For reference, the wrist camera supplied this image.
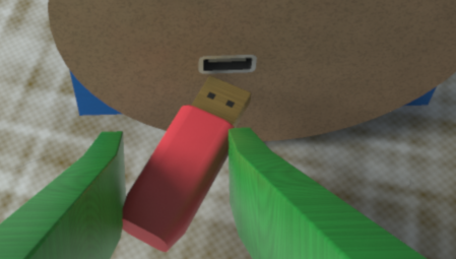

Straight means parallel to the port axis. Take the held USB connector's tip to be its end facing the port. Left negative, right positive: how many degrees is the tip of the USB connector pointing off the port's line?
30°
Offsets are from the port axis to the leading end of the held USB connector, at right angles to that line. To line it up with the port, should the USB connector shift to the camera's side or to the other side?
the camera's side
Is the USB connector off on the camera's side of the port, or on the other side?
the other side
